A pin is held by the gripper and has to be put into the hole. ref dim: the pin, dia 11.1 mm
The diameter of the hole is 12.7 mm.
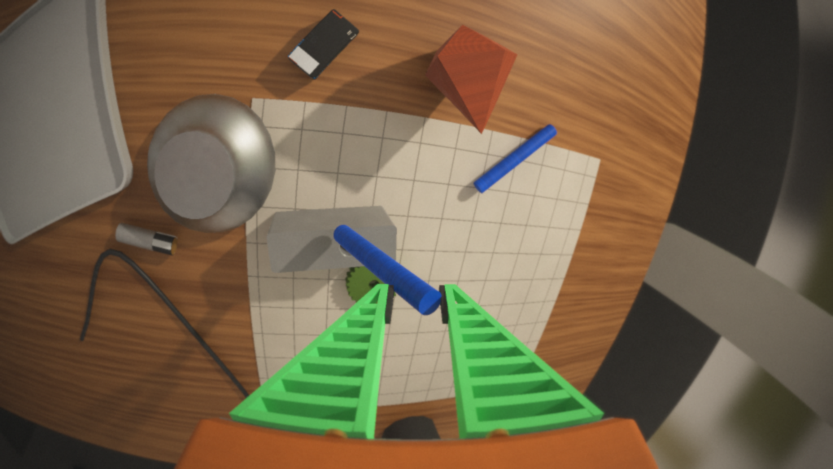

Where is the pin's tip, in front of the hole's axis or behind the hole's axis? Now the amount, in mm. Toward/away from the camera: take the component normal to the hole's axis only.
in front, 13.5 mm
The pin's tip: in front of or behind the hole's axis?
in front
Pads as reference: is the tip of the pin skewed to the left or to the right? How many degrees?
left, 35°
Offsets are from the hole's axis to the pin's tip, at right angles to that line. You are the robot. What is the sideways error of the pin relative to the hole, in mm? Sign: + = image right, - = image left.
-2.8 mm
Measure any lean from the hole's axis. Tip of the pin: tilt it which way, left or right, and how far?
19° to the right
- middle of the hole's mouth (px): (350, 246)
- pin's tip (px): (342, 233)
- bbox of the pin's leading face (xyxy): [333, 224, 350, 242]
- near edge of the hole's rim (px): (347, 237)
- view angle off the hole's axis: 25°
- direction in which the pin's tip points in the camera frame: [-0.58, -0.32, 0.75]
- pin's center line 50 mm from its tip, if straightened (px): (352, 276)
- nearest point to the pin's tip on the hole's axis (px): (351, 253)
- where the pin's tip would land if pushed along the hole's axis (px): (340, 228)
